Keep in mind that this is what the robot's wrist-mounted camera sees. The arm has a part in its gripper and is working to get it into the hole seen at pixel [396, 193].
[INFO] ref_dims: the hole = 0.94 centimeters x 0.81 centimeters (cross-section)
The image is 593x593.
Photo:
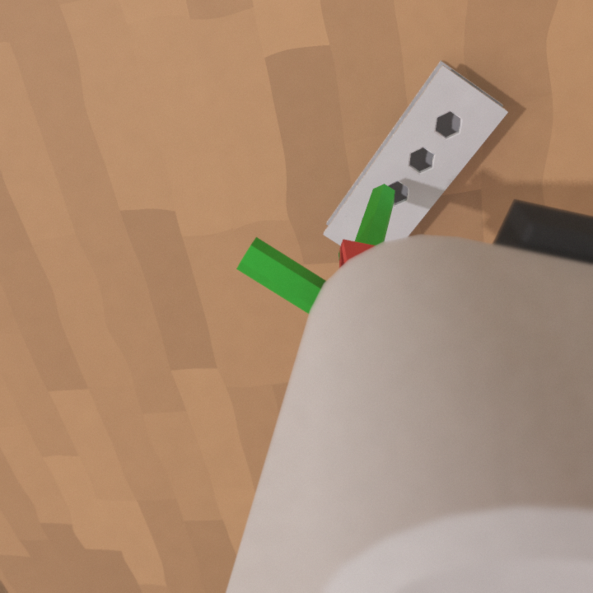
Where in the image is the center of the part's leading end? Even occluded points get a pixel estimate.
(383, 195)

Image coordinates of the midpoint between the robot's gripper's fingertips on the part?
(360, 272)

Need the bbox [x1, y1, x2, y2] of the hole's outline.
[385, 182, 408, 205]

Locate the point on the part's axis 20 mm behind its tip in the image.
(377, 217)

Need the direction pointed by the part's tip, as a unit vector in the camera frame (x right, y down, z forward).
[0.23, -0.50, 0.83]

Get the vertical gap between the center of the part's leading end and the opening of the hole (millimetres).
11

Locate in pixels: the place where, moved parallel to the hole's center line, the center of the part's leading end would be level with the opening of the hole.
(384, 184)

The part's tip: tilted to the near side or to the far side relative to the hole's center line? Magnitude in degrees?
1° to the near side

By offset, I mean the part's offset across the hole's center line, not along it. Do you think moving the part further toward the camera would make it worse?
Yes

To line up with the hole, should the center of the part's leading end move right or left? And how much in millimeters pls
5 mm right

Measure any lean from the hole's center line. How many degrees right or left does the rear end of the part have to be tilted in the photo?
4° right.

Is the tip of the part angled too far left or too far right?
Too far right

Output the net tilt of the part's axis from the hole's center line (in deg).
5

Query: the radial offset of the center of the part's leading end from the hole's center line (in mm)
6
